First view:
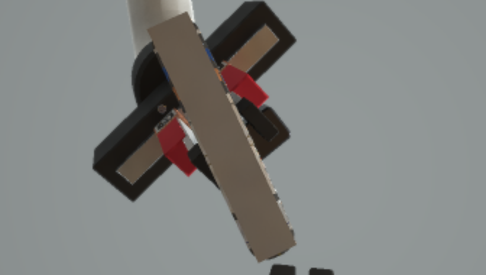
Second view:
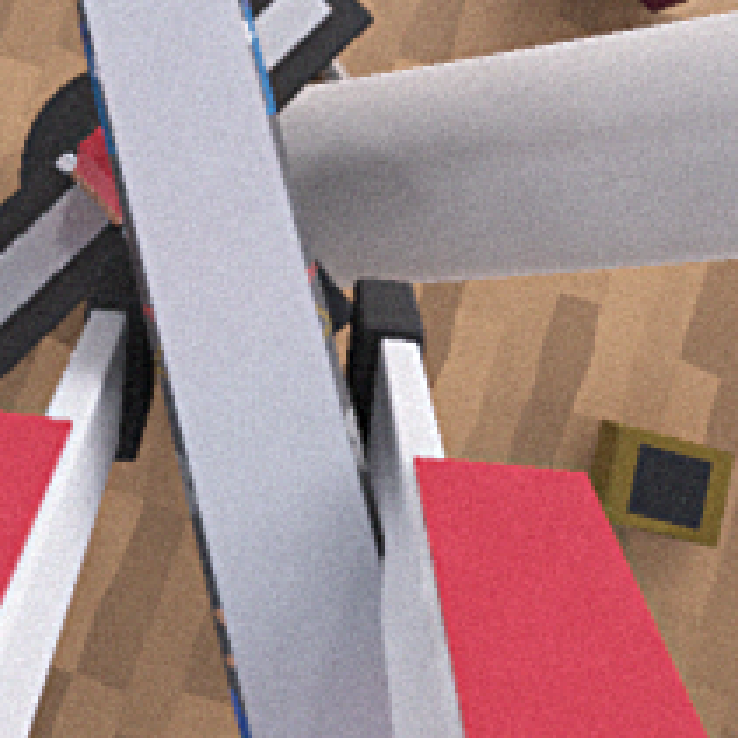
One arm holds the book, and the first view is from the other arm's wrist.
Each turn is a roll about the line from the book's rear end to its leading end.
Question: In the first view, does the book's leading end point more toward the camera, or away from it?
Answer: toward

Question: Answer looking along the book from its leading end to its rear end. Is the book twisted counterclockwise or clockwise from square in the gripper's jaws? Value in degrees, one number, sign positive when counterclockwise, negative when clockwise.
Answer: -20

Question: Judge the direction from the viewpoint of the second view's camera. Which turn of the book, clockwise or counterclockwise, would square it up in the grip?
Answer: clockwise
